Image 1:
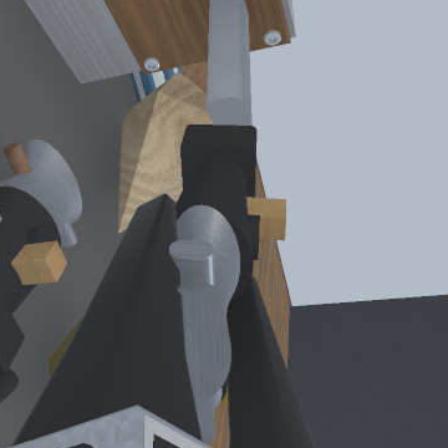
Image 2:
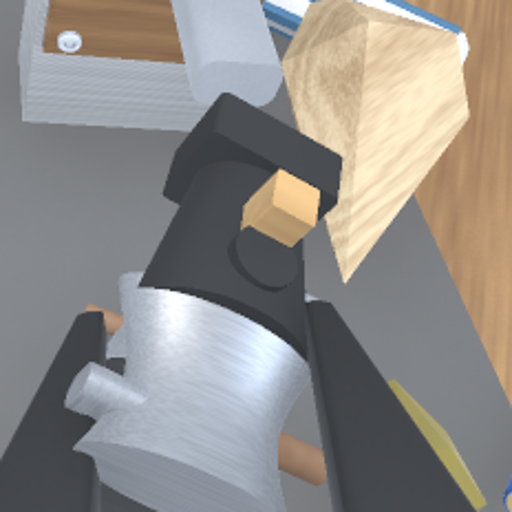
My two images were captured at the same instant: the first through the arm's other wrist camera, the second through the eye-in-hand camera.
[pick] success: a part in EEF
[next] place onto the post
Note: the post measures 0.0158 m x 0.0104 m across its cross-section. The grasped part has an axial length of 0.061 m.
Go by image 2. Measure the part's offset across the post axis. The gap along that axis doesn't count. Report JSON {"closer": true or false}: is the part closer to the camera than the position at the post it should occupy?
{"closer": false}

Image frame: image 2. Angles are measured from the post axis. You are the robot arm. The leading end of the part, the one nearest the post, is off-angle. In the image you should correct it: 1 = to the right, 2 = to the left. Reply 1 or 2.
2

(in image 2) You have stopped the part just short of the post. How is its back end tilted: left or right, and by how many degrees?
Left, 19°

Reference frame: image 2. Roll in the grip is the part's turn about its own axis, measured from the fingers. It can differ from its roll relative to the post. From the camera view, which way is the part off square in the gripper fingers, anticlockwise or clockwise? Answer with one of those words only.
clockwise

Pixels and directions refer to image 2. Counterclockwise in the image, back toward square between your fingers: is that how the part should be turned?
Yes

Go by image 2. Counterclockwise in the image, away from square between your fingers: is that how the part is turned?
No

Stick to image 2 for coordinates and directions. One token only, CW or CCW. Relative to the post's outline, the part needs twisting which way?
CCW

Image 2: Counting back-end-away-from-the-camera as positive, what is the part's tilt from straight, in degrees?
-11 degrees
